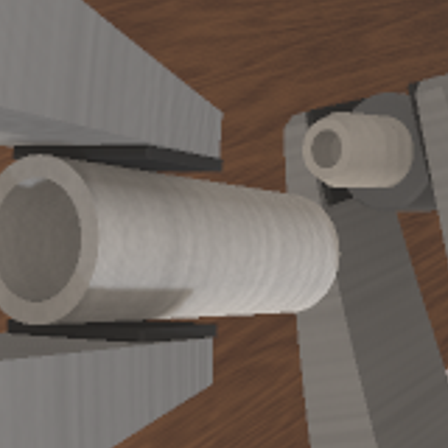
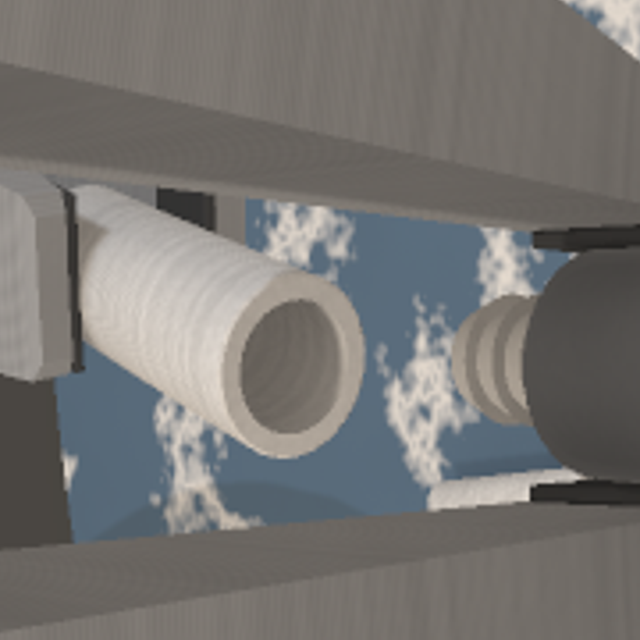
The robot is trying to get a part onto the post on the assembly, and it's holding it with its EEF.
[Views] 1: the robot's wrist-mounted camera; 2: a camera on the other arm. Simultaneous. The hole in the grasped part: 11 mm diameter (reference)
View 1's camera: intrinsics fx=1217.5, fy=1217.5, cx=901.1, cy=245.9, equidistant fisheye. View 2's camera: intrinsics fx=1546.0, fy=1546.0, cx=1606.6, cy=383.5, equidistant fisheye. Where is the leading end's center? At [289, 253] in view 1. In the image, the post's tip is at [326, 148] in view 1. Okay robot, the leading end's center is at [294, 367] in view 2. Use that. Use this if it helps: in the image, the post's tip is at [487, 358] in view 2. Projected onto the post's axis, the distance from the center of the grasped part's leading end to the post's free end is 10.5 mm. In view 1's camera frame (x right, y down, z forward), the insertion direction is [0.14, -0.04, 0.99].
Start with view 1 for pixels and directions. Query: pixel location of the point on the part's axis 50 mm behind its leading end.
[59, 241]

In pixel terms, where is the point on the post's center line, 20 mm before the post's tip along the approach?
[236, 144]

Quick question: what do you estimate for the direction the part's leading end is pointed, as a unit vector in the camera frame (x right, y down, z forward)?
[-0.04, 0.03, 1.00]

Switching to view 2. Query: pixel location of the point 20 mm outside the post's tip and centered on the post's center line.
[363, 353]

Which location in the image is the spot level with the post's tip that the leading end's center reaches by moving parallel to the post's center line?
[359, 371]

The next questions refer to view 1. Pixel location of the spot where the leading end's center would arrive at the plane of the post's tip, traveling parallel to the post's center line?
[333, 249]

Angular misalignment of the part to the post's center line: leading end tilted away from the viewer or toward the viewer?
Away

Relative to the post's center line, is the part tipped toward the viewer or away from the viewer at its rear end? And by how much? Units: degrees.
Toward, 10 degrees

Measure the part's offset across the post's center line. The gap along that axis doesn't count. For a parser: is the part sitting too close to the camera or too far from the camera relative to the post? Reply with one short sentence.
It is too close to the camera.

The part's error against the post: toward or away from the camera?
Toward

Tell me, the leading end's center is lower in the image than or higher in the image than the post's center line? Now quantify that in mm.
Lower, 13.7 mm

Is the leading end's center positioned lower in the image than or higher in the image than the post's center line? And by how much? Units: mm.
Lower, 13.7 mm

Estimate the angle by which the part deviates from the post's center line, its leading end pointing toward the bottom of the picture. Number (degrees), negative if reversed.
4

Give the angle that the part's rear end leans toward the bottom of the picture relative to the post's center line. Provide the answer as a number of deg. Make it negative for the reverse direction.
-4
